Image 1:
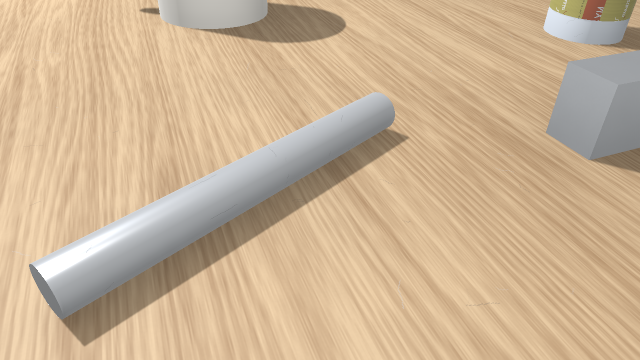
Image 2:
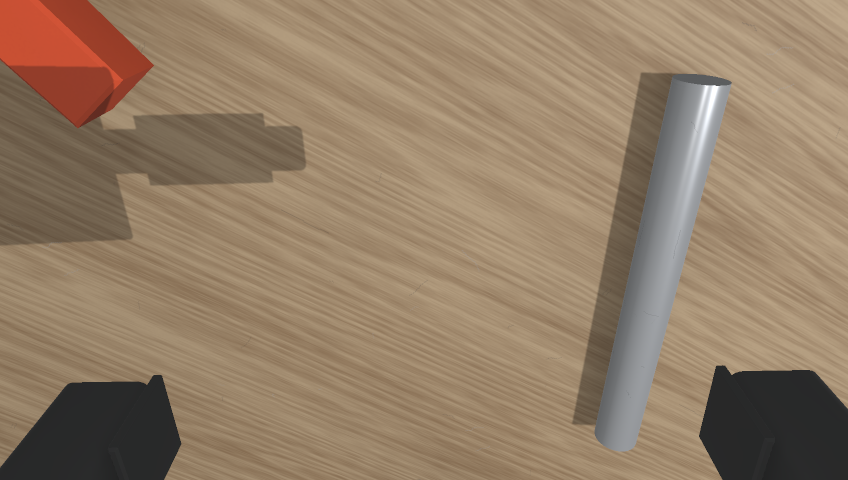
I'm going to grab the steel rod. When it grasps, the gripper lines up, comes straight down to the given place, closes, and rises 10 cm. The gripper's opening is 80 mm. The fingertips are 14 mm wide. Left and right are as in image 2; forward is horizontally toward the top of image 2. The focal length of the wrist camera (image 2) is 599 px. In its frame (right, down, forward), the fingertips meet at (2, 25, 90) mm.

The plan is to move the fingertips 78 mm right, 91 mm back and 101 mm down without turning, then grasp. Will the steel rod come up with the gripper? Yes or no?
No
